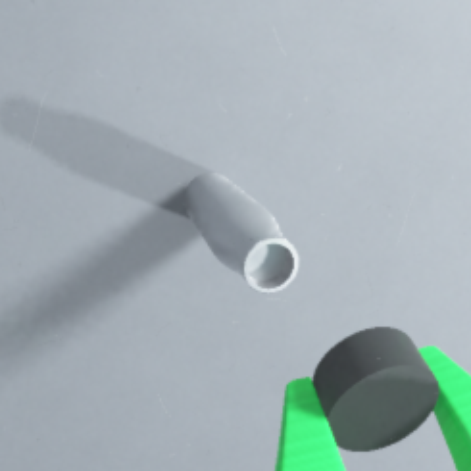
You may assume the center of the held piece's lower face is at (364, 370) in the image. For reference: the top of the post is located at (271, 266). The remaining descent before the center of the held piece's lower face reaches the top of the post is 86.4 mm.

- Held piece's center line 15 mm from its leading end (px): (383, 409)
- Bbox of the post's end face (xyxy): [244, 239, 298, 292]
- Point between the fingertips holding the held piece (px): (362, 367)
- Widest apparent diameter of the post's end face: 57 px
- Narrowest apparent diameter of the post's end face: 50 px
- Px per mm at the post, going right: 2.4
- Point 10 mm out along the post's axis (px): (279, 274)
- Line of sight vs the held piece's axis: 46°
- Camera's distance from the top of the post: 22.2 cm
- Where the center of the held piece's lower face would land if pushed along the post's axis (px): (271, 268)
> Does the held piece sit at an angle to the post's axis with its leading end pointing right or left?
Right
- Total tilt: 12°
